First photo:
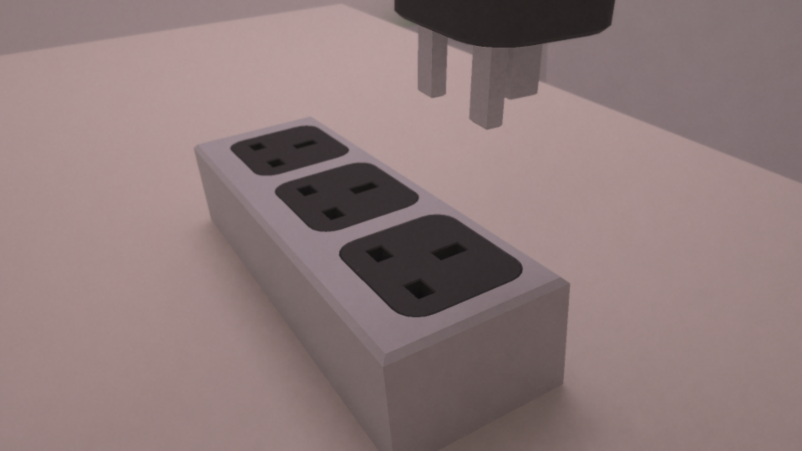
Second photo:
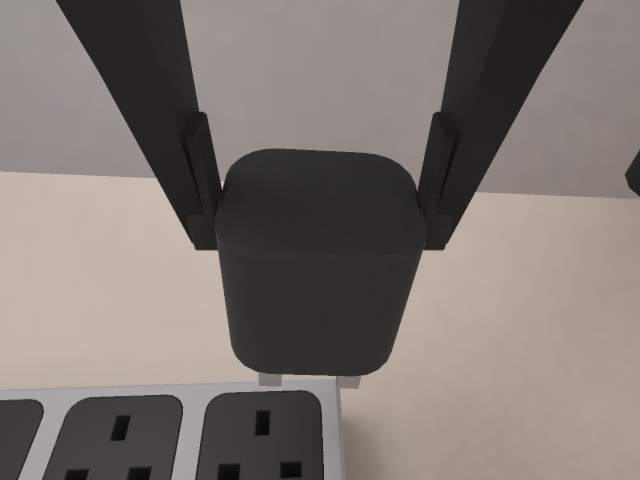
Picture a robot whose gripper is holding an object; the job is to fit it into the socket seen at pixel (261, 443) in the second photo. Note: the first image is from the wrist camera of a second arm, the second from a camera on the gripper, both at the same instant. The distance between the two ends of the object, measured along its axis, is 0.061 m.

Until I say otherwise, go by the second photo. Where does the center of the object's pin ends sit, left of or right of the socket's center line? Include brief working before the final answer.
Tip at [309, 353], socket at [261, 443]
Gap along the axis ≈ 48.9 mm
Pushed straight in, it lands at [311, 418]
Its miss has a component of 53.1 px right
Scale that way ≈ 2.68 px/mm
Offset = 53.1 / 2.68 = 19.8 mm
Answer: Right
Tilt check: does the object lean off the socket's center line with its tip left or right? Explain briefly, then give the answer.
Tip at [309, 353]
50 mm back along its center line: [319, 232]
If it were straight, that would be at [305, 239]
The difference has a component of 14.7 px right
At about 4.41 px/mm, that's 14.7 / 4.41 = 3.3 mm
Its top leans asin(3.3 / 50) = 4° that way, so its tip points left
Answer: Left
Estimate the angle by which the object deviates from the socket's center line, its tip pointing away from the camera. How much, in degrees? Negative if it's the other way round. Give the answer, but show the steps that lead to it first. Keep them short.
Tip at [309, 353]
50 mm back along its center line: [319, 232]
If it were straight, that would be at [305, 239]
The difference has a component of 5.2 px away from the camera
At about 3.21 px/mm, that's 5.2 / 3.21 = 1.6 mm
Its top leans asin(1.6 / 50) = 2° that way, so its tip points towards the camera
Answer: -2
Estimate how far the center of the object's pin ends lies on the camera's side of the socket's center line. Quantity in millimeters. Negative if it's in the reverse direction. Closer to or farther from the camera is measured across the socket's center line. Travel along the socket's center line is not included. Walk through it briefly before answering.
The second photo: tip at [309, 353], socket at [261, 443]
The first photo: tip at [491, 101], socket at [427, 259]
Let g be the gap along the axis, d the offset away from the second photo's camera, and s the offset to the right in the second photo
s ≈ 19.8 mm
In the second photo it looks 19.4 mm out along the axis: 0.35 g + 0.93 d - 0.15 s = 19.4
In the first photo it looks 35.2 mm out along the axis: 0.85 g + 0.34 d - 0.41 s = 35.2
Solving: g = 48.7 mm, d = 5.7 mm
Answer: -5.7
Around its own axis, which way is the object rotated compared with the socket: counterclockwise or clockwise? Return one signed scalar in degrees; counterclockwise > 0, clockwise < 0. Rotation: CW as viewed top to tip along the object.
-2
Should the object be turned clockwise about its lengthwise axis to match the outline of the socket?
No
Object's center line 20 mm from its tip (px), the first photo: [498, 10]
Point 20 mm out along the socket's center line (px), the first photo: [423, 195]
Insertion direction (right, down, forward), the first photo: [0.07, 0.87, 0.48]
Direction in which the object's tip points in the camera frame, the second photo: [-0.06, 0.72, 0.69]
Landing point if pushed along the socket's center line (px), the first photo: [492, 278]
